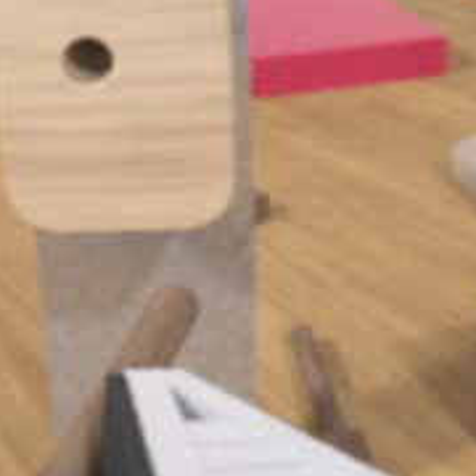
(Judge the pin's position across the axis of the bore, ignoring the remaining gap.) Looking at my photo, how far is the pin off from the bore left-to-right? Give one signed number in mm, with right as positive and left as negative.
+14 mm

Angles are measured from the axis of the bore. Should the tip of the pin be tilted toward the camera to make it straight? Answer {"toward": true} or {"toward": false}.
{"toward": false}

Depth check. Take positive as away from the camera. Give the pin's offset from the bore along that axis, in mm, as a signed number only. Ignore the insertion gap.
+18

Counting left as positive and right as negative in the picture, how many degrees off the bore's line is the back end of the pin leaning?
13°

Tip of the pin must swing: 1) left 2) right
1
